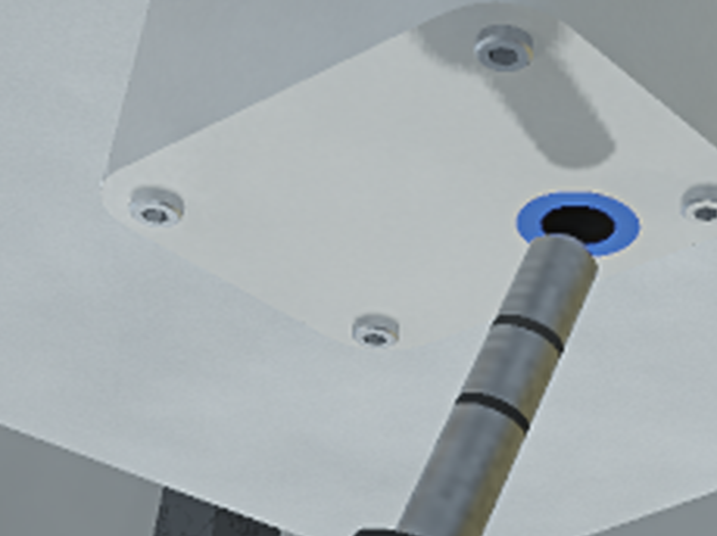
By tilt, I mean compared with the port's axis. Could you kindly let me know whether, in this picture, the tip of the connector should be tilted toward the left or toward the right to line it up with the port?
The tip should be tilted toward the left.
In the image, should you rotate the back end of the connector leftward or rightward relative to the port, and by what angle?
Rightward, 18°
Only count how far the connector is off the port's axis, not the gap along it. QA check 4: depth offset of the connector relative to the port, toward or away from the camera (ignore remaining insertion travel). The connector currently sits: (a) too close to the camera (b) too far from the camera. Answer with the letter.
a
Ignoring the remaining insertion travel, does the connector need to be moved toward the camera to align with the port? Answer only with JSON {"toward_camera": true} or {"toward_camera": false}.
{"toward_camera": false}
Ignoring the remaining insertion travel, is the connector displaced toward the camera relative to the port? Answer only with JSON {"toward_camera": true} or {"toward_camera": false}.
{"toward_camera": true}
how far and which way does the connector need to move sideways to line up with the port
1 mm right
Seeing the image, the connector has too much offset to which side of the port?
The left
